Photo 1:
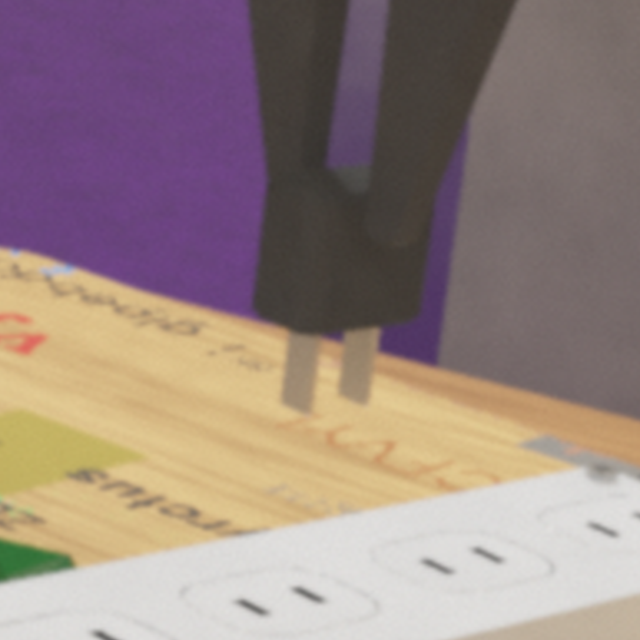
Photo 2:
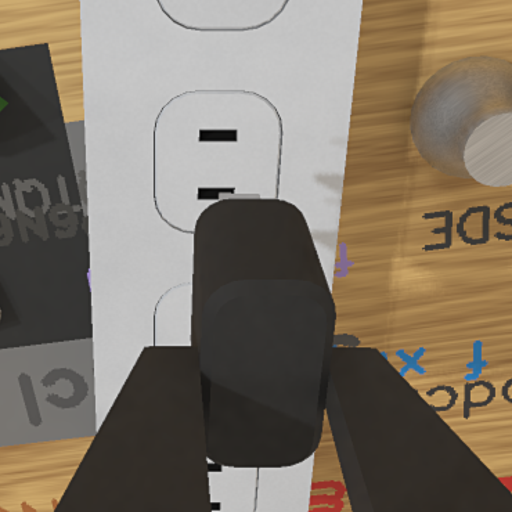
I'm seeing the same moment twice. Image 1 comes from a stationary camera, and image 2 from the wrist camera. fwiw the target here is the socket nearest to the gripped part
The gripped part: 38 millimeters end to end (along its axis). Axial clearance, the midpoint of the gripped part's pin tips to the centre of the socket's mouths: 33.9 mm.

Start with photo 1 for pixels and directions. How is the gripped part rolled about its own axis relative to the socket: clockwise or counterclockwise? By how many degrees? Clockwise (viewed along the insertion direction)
1° clockwise
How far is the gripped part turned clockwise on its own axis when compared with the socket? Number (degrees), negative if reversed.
1
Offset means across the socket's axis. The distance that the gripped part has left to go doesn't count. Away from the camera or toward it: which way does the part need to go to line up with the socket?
toward
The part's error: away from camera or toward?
Away from the camera.
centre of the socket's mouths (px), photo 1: (280, 601)
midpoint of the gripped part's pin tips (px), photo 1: (324, 406)
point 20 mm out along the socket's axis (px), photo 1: (294, 487)
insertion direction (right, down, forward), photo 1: [-0.16, 0.93, 0.32]
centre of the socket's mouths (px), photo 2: (217, 165)
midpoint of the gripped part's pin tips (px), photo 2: (236, 231)
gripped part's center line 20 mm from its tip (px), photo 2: (249, 301)
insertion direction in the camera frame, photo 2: [-0.01, -0.43, 0.90]
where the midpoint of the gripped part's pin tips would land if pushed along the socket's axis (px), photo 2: (221, 148)
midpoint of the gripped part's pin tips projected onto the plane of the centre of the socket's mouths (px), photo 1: (299, 599)
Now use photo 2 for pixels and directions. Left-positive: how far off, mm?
-1 mm
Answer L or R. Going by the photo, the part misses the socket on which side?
R
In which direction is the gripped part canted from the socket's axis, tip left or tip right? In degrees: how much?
0°
